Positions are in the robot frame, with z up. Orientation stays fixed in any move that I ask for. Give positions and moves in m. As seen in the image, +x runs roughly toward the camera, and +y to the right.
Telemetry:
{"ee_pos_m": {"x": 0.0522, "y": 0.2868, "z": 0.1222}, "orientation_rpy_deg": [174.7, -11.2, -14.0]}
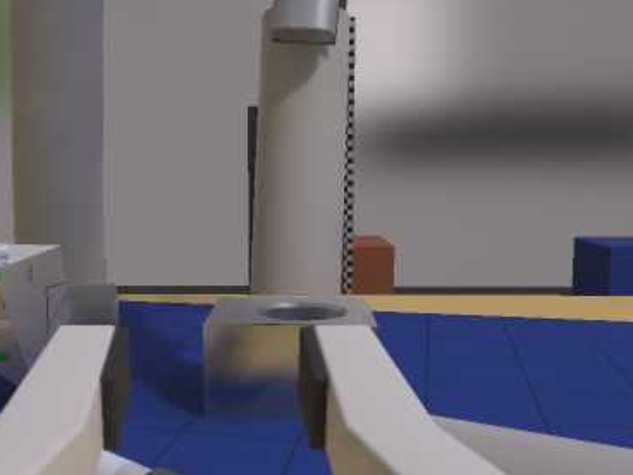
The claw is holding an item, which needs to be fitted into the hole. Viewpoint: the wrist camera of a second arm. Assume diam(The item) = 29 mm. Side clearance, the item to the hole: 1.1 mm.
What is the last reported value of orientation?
[174.7, -11.2, -14.0]
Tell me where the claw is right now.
{"x": 0.0522, "y": 0.2868, "z": 0.1222}
